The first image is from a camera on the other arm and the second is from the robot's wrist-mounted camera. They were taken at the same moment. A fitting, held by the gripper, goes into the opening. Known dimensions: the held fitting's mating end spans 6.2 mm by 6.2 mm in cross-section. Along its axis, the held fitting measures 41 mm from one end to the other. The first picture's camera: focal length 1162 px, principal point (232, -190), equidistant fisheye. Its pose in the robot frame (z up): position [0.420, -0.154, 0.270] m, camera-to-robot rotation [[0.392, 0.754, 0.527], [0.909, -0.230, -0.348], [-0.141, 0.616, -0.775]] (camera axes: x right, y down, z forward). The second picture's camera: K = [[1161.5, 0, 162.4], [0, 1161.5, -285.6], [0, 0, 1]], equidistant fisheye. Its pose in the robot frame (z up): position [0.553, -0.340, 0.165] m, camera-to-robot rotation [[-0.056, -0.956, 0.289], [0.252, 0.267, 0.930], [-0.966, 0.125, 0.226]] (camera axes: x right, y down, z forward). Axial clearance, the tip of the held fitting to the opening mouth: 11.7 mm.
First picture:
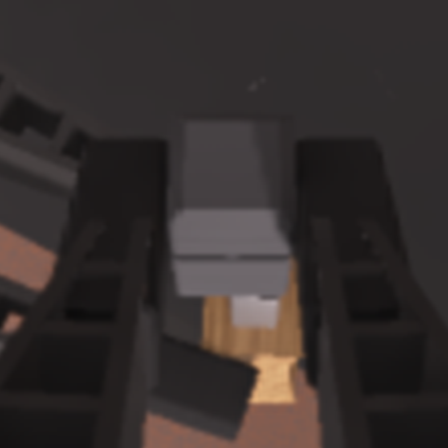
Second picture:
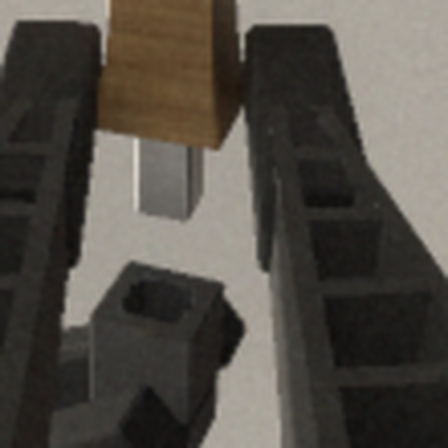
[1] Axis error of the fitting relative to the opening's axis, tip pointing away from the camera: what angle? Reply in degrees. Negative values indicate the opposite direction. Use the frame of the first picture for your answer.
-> 0.9

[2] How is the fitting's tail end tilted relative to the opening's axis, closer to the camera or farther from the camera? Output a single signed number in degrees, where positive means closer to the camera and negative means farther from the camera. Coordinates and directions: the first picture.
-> 0.9

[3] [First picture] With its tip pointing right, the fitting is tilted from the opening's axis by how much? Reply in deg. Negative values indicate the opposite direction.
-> -0.5

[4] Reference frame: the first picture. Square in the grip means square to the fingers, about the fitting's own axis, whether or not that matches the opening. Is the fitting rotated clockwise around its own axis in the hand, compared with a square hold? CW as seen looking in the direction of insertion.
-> Yes

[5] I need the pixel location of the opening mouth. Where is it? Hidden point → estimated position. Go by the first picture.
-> (232, 246)

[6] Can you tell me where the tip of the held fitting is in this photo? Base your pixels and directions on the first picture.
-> (255, 276)

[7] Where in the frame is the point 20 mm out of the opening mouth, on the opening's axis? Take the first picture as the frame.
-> (232, 296)

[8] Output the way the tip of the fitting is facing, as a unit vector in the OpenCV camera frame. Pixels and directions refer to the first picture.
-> [-0.01, -0.66, -0.75]

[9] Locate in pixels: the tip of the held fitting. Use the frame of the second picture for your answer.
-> (170, 204)

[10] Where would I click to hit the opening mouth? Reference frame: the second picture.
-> (158, 298)

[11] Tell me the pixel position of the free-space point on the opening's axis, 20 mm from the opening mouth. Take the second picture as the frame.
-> (163, 155)

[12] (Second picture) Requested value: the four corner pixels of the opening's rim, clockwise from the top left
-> (140, 275), (197, 288), (177, 323), (118, 308)

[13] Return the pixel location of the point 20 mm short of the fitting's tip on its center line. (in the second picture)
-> (173, 46)

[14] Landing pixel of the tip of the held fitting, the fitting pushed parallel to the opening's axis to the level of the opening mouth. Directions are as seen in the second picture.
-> (167, 284)

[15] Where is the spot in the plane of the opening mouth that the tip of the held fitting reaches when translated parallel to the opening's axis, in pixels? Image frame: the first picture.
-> (257, 246)
